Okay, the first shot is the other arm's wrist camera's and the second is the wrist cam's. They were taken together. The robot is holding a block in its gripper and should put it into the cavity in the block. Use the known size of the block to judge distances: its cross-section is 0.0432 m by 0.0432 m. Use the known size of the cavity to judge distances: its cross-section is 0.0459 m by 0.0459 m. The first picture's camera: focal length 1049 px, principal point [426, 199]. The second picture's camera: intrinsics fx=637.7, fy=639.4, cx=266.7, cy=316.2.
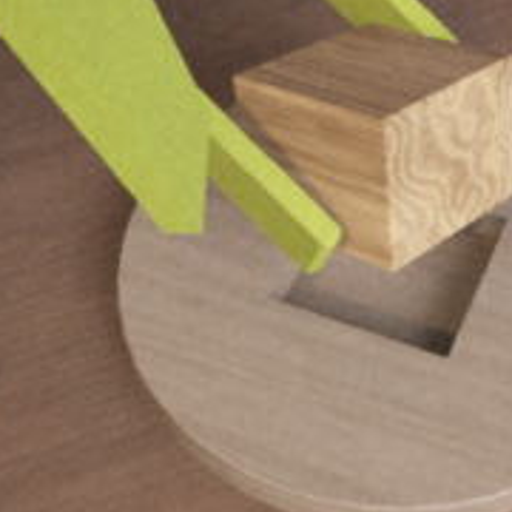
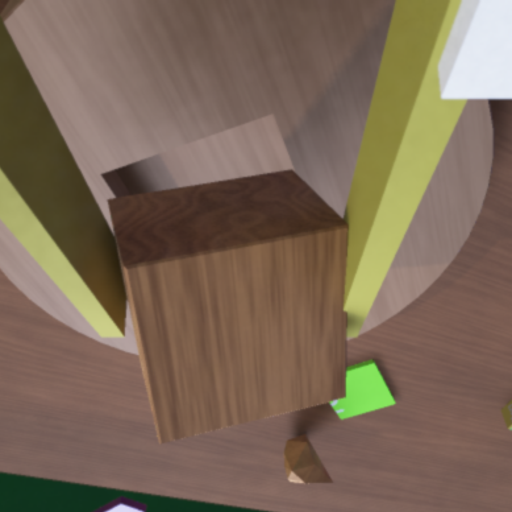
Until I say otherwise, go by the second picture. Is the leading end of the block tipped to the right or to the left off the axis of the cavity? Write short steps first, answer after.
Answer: Leading end at [211, 266]
30 mm back along its center line: [243, 329]
If it were straight, that would be at [214, 363]
The difference has a component of 30.1 px to the right
At about 4.71 px/mm, that's 30.1 / 4.71 = 6.4 mm
Its rear end leans asin(6.4 / 30) = 12° that way, so its leading end points to the left
So: Left

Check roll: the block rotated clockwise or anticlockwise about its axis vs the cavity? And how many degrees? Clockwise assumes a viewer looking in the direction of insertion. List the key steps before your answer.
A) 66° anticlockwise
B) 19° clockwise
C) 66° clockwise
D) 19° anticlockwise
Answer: Across its leading end, its midline runs from [126, 283] to [292, 251]
Matched to the cavity, that would run from [135, 306] to [287, 227]
So it's rolled about 19° clockwise
So: B

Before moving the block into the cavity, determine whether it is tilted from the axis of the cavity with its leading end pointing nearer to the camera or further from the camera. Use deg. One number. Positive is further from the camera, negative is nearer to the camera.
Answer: 17
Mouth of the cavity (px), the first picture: [392, 256]
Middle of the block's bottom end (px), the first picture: [384, 205]
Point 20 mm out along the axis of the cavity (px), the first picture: [393, 203]
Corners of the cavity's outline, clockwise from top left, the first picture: [344, 168], [508, 218], [447, 358], [267, 297]
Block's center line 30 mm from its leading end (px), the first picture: [376, 84]
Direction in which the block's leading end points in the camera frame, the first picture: [0.04, 0.88, 0.46]
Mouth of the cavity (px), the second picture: [219, 213]
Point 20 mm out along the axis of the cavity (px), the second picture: [221, 265]
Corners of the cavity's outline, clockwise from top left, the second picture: [100, 174], [273, 113], [323, 246], [178, 290]
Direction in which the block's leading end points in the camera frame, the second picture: [-0.29, -0.50, 0.81]
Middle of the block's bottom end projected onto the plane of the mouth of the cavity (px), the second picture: [210, 212]
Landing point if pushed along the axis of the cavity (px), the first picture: [384, 261]

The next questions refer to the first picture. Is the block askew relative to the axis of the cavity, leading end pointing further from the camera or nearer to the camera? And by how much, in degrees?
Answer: Nearer, 21°

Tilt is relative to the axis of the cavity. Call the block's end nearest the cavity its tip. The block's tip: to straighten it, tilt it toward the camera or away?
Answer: Away, by 21°.
